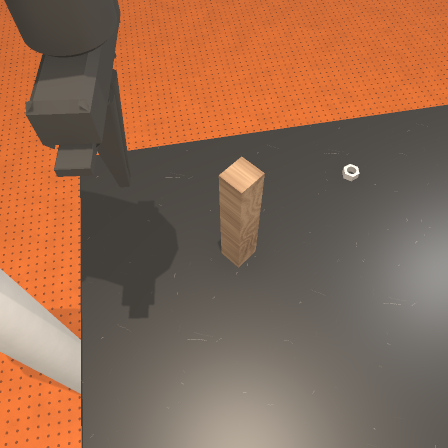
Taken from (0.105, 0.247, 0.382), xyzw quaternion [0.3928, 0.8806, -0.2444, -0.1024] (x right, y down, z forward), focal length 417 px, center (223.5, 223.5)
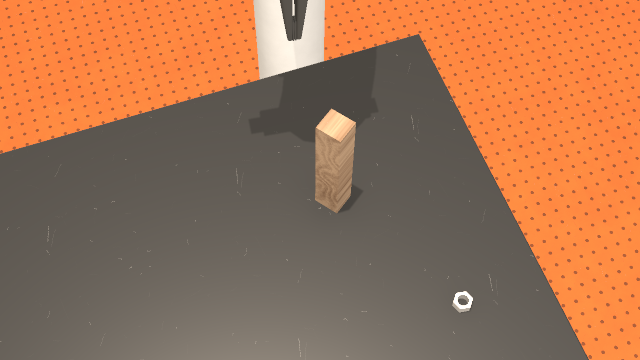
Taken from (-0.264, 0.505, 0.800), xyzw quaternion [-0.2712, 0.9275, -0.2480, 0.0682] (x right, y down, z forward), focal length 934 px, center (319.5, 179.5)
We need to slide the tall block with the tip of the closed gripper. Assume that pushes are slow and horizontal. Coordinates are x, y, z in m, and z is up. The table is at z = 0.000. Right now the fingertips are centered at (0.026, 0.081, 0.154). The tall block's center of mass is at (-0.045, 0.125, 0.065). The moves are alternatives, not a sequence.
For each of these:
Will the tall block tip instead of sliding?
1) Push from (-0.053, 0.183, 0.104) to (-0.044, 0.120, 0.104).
Yes
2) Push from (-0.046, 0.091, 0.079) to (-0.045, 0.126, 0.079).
Yes
